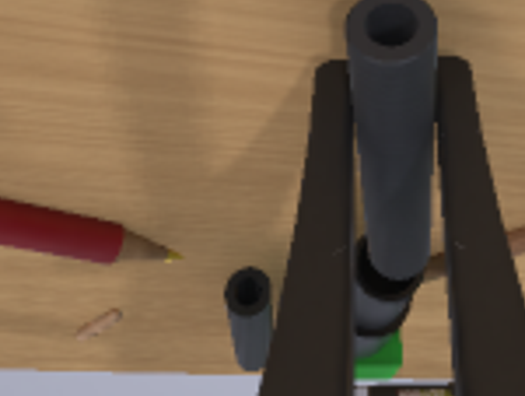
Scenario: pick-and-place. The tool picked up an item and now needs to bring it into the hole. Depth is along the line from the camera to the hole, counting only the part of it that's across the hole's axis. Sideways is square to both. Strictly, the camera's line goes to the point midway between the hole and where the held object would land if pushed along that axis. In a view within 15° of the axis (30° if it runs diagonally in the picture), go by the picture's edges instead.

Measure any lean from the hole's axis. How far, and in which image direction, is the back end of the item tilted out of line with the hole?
12° to the left
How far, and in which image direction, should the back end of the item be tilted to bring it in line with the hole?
12° to the right
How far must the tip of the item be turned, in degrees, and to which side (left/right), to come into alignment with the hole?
12 degrees, left
